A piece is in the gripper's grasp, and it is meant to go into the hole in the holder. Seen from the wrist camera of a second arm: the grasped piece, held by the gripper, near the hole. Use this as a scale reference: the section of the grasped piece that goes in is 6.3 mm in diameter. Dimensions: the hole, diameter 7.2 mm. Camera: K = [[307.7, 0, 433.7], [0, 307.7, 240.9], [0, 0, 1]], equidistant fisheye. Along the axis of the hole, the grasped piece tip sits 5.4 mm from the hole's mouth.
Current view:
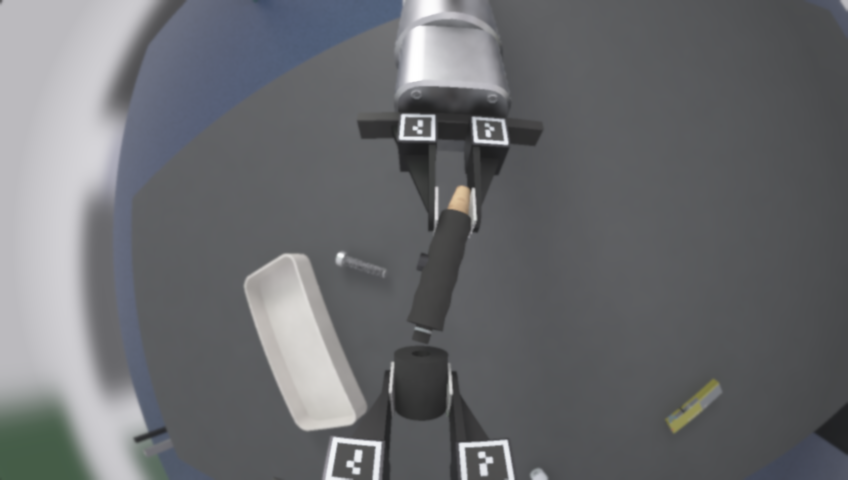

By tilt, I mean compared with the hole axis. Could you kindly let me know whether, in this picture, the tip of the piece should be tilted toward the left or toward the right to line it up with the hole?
The tip should be tilted toward the right.
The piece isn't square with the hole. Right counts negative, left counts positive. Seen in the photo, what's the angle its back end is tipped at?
-15°
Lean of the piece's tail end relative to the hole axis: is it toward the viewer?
No
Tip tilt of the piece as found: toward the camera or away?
As found, the tip is tilted 17° toward the camera.
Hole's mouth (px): (421, 353)
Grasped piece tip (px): (419, 342)
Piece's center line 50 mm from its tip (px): (455, 220)
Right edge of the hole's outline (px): (430, 353)
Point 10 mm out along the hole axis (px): (421, 328)
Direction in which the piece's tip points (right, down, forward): [-0.28, 0.91, -0.32]
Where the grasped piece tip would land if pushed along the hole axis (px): (419, 355)
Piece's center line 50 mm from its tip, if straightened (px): (422, 205)
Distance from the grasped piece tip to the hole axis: 0.28 cm
